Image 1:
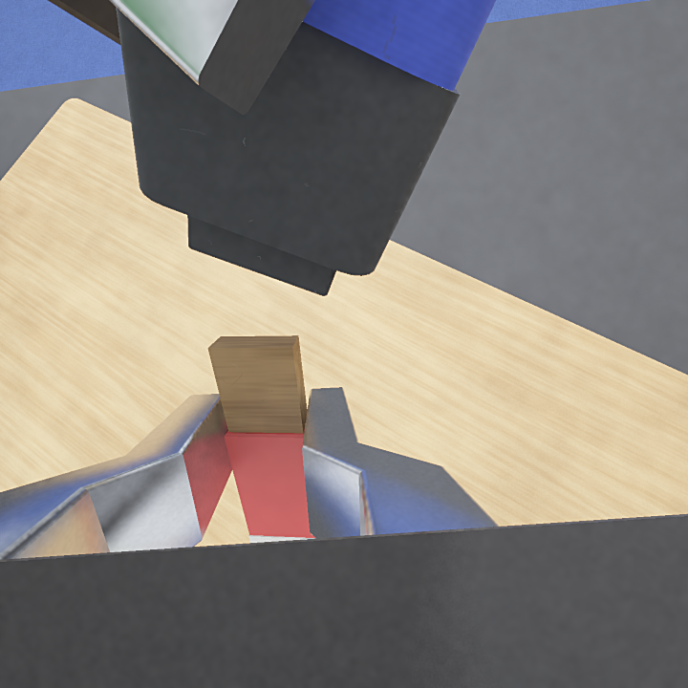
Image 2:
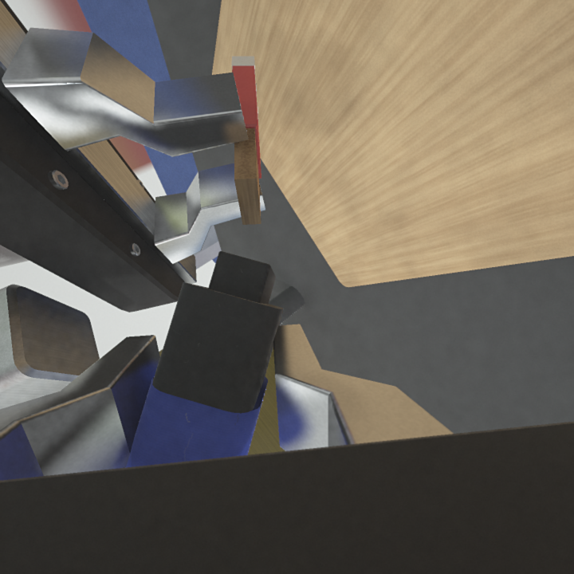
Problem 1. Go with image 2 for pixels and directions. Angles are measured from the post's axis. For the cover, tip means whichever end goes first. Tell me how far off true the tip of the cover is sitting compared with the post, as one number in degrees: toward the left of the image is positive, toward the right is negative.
-17°
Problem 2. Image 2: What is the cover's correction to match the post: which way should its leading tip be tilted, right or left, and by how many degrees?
Left, 17 degrees
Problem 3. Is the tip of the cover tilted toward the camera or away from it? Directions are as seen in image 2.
toward
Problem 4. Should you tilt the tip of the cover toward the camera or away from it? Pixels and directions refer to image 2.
away
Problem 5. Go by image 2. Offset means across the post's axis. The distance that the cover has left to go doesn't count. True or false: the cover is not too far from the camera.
False
